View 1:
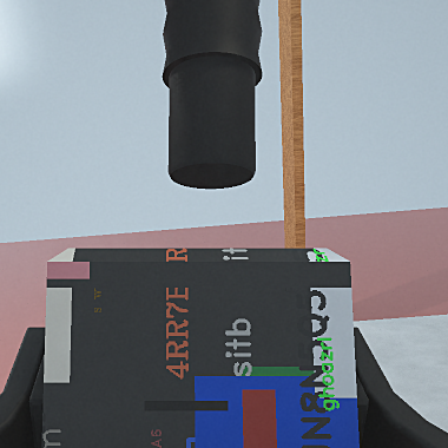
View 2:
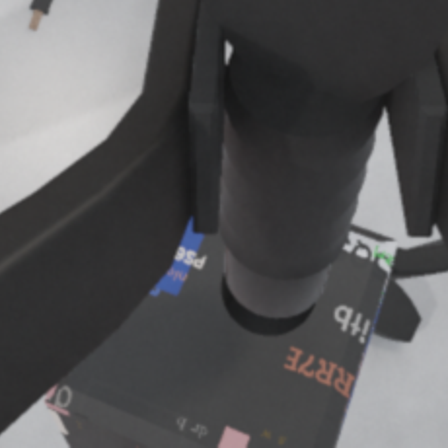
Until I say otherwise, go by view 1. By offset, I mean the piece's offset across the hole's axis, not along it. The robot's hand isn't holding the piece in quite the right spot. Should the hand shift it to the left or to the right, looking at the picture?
It should shift it to the right.
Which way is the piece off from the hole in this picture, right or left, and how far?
Left, 2.1 mm
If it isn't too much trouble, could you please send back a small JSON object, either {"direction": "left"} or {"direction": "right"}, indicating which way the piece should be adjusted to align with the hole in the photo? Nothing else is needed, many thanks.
{"direction": "right"}
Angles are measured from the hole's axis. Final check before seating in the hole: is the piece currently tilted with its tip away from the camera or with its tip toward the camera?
It is tilted with its tip 2.1° away from the camera.
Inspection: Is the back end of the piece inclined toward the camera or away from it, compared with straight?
The back end is inclined 2.1° toward the camera.
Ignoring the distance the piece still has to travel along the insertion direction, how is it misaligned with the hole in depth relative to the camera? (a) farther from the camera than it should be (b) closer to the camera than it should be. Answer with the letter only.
b
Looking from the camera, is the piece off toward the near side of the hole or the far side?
Near side
